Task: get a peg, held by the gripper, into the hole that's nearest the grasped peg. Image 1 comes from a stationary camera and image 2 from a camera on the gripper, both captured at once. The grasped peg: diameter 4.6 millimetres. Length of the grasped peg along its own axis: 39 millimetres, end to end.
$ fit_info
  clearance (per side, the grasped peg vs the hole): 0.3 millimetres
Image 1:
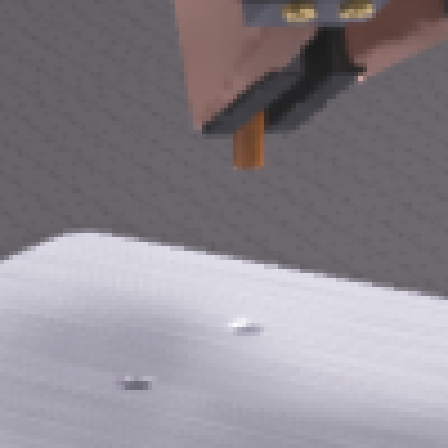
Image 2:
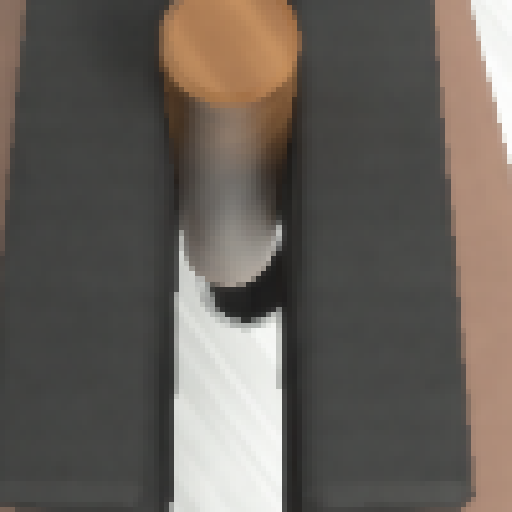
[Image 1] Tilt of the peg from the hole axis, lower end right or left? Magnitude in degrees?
0.8° left
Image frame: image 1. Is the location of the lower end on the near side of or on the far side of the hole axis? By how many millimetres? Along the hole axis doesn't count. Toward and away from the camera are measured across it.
0.1 mm to the far side
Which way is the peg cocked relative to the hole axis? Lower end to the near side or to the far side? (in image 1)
Near side
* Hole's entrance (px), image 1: (246, 327)
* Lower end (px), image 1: (247, 168)
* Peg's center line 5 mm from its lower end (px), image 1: (248, 135)
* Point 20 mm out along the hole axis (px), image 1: (246, 198)
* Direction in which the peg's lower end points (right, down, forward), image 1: [-0.02, 0.99, 0.17]
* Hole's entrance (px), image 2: (247, 278)
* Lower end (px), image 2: (228, 242)
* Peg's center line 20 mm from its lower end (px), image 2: (229, 157)
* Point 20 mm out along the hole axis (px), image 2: (230, 251)
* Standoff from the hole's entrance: 24.7 mm
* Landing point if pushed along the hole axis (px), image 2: (249, 278)
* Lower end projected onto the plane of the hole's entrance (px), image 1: (247, 327)
